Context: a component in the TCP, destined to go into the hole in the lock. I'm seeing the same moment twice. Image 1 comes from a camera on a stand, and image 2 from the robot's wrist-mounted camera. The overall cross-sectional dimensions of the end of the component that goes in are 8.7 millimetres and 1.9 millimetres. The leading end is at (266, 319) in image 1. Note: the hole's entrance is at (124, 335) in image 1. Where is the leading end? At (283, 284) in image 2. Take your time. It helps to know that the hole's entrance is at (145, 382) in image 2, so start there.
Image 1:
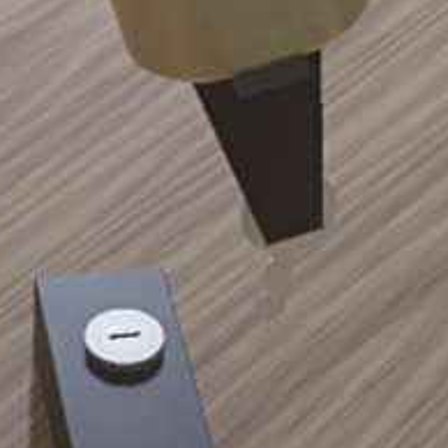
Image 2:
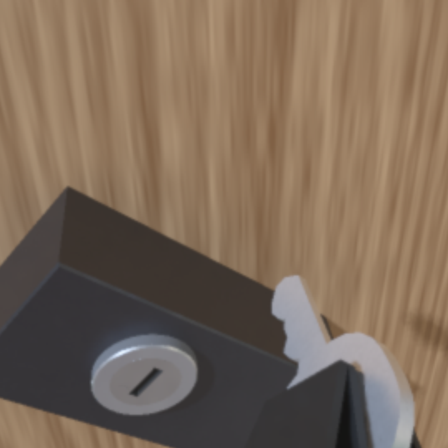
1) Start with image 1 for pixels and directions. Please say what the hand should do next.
Swing the component's rear end 5° left and 7° towards the camera, pivoting on its leading end. Move the component 39 mm left and 6 mm towards the camera. Then push it straight in.
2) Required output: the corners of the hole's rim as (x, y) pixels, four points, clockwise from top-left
(107, 334), (140, 330), (141, 336), (108, 340)
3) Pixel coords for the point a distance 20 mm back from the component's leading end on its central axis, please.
(278, 260)
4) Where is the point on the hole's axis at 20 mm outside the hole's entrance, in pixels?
(127, 281)
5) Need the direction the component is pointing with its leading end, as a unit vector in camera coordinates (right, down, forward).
[-0.20, 0.87, 0.45]
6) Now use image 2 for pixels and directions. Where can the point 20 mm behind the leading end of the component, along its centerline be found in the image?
(308, 351)
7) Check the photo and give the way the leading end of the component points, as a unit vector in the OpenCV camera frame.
[-0.27, -0.40, 0.87]
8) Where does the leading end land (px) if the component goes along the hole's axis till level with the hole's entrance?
(279, 269)
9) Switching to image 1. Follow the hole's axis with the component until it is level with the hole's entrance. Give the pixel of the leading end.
(265, 330)
